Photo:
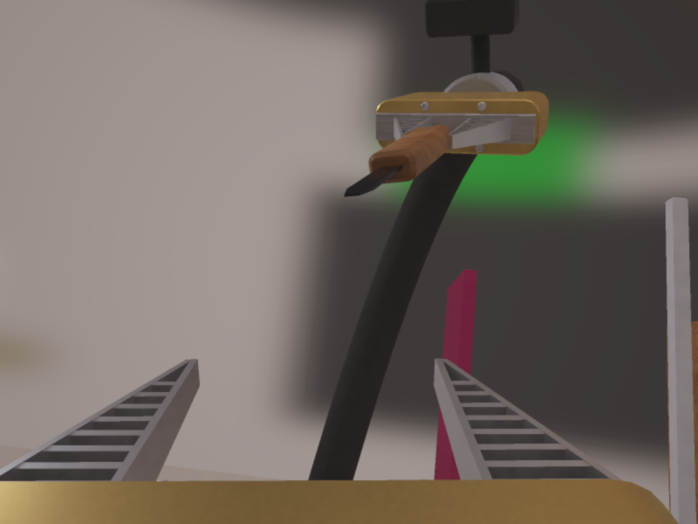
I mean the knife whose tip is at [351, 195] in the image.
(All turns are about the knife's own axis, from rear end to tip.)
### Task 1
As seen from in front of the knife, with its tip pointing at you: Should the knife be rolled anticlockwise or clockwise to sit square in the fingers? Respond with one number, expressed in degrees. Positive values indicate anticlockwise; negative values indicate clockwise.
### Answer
-9
